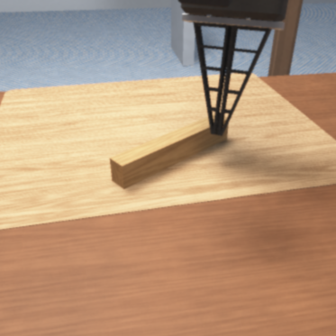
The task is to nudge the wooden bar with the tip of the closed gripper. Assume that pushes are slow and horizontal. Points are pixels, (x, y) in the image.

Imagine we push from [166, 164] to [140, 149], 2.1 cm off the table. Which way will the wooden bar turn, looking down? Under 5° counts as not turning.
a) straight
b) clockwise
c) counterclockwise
b
